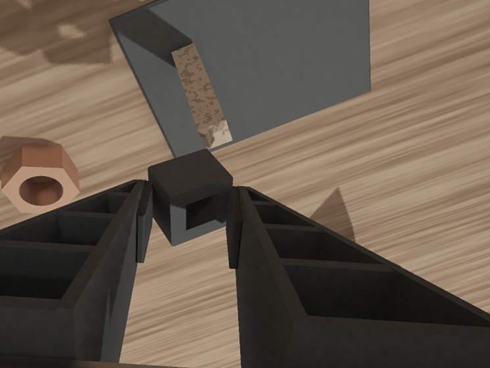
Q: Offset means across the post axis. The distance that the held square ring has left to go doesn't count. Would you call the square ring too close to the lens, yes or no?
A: No
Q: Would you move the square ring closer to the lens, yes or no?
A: Yes
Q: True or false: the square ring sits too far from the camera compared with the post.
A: True
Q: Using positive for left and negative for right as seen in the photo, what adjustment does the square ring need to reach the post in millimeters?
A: -11 mm
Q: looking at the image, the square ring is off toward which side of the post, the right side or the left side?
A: the left side
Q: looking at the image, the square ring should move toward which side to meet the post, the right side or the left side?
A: the right side
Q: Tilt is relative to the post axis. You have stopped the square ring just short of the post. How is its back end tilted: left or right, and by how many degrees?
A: Right, 16°
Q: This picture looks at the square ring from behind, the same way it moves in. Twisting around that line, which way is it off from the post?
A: Clockwise.
